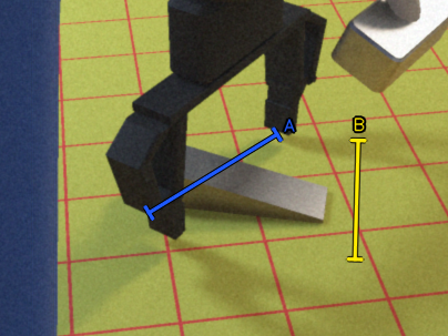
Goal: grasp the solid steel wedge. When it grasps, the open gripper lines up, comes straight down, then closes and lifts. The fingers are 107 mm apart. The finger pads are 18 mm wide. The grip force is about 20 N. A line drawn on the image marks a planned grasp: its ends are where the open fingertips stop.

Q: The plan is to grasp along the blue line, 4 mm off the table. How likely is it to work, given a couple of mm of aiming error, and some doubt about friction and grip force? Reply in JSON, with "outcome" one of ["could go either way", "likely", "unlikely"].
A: {"outcome": "likely"}
